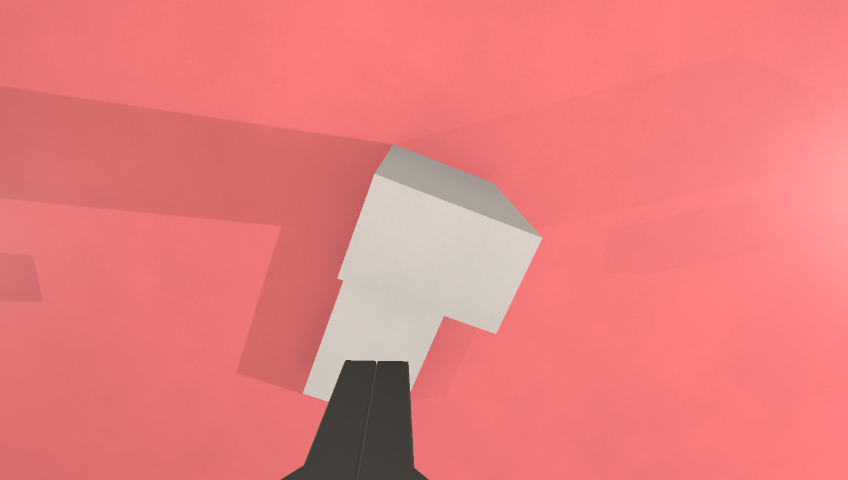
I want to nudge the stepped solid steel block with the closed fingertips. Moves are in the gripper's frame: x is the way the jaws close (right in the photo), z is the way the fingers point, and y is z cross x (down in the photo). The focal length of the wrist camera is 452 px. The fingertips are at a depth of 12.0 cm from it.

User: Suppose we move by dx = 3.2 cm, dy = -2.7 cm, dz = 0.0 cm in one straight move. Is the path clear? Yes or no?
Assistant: No

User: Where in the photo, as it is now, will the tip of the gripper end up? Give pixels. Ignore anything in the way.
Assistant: [505, 296]

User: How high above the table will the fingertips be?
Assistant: 5.2 cm
